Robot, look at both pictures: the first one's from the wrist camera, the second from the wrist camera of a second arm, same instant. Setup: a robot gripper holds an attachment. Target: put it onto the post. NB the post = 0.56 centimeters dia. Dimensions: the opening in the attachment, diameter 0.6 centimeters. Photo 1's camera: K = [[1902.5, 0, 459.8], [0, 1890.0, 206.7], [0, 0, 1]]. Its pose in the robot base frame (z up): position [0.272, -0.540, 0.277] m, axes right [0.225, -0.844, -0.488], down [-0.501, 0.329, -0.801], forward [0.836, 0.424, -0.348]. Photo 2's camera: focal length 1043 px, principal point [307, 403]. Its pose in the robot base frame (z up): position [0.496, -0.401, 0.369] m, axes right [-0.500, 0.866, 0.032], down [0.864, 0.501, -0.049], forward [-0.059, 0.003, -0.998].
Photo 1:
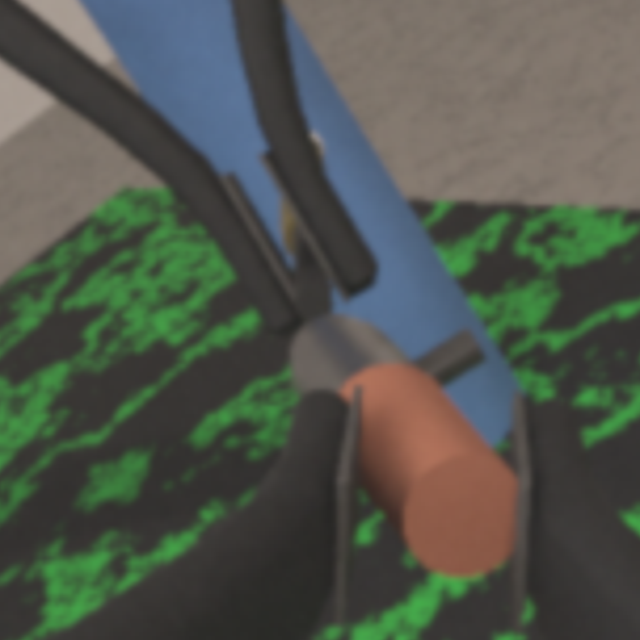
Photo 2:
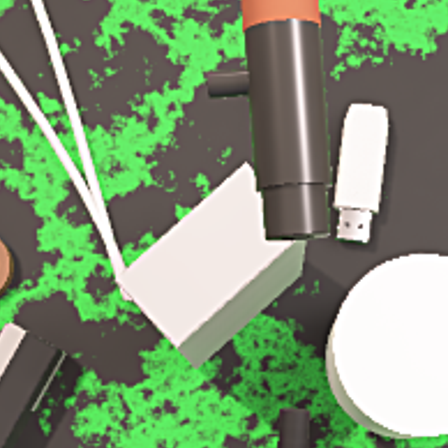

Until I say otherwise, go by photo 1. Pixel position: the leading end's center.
[334, 358]

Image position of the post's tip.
[314, 304]

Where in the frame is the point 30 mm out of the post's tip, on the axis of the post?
[319, 356]

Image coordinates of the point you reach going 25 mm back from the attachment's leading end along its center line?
[371, 402]

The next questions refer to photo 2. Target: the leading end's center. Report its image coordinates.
[297, 238]

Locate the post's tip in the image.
[295, 409]

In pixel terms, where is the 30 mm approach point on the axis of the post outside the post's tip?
[306, 241]

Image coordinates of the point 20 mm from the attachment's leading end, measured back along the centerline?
[289, 123]

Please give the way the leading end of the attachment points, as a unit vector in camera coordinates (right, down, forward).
[0.07, 0.99, 0.08]

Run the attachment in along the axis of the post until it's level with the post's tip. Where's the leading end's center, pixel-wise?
[286, 408]

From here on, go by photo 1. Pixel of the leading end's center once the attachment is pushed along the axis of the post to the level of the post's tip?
[328, 305]

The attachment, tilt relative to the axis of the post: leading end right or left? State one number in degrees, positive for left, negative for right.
+8

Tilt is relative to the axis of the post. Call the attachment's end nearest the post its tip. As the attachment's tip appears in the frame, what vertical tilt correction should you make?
Tip tilted up

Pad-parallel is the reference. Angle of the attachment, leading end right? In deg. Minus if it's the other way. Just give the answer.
-13

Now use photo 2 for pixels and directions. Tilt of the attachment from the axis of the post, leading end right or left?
Right

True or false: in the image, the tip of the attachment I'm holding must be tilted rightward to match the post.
False
